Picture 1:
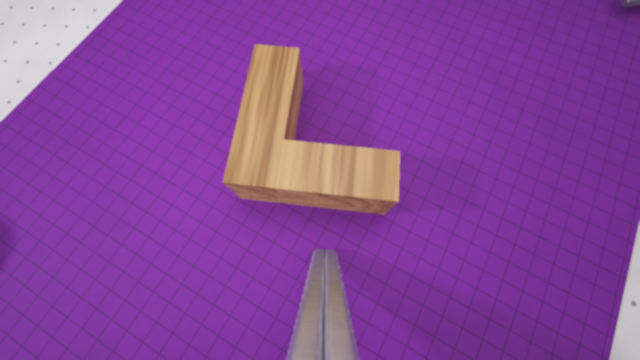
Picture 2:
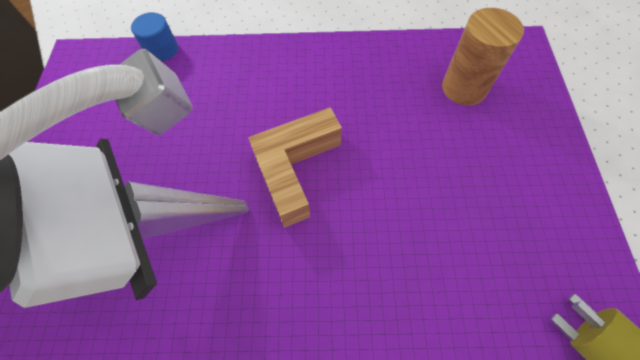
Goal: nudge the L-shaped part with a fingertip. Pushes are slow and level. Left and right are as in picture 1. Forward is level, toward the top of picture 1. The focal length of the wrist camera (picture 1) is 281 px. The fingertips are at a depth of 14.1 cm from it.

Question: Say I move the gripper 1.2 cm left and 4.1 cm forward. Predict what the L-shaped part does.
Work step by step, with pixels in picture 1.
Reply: The push goes from (325, 252) to (303, 175).
In picture 1, it goes mostly up.
The center of mass is at (296, 146). Projected to the push's height, it's at (298, 154).
The push's line passes through the center of mass.
Pushing up, through the center of mass, slides it with almost no turn.
Answer: It slides along with almost no turn.
